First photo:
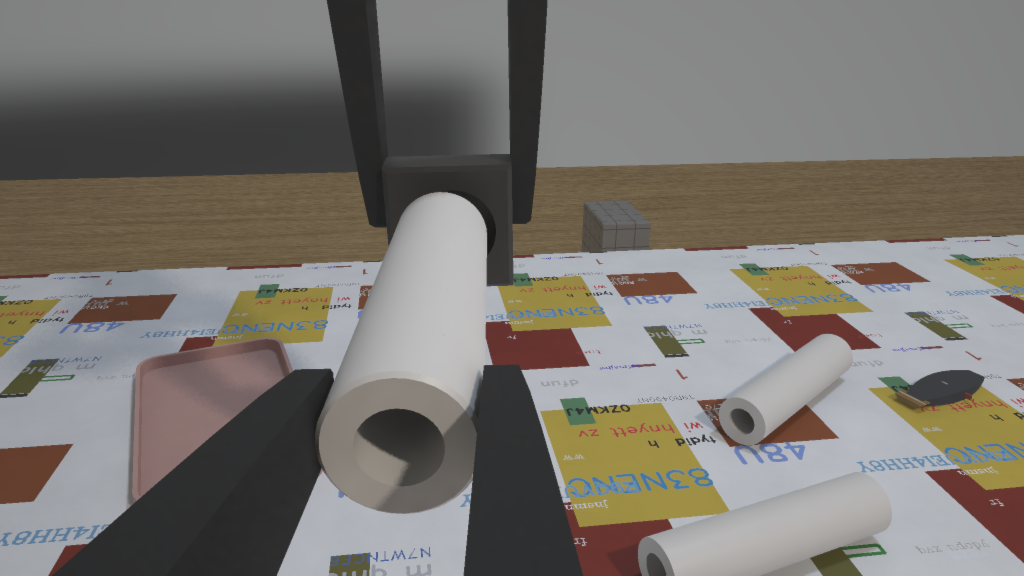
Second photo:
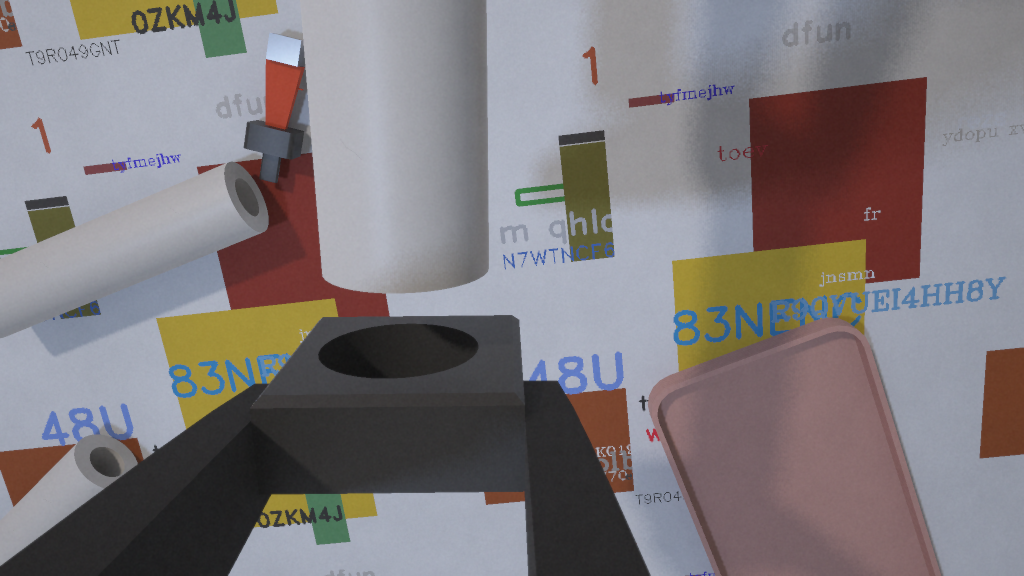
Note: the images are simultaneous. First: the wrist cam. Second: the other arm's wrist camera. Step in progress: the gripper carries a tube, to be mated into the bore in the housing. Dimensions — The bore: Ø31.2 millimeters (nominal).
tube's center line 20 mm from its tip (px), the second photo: [401, 159]
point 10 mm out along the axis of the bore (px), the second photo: [396, 299]
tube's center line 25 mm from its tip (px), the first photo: [437, 260]
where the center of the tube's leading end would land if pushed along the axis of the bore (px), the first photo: [444, 219]
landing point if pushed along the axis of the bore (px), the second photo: [410, 356]
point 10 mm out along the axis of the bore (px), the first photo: [451, 241]
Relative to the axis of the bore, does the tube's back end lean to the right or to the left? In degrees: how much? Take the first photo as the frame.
0.8 degrees left
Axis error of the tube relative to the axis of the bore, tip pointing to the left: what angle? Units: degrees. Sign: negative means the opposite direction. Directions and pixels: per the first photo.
-0.8
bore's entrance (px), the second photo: [399, 348]
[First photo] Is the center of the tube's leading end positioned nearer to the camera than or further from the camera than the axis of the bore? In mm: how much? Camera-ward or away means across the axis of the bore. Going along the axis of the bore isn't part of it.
4.1 mm nearer
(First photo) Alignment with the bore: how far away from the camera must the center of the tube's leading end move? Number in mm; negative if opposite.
4.1
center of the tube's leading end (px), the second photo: [406, 268]
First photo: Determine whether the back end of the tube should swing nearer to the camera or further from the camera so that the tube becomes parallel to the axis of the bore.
further
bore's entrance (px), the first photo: [453, 231]
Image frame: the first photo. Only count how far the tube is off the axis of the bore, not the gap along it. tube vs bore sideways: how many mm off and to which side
3.6 mm, left
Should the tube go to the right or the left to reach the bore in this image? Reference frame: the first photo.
The right
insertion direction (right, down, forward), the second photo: [0.01, 0.96, 0.27]
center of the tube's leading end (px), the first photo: [442, 236]
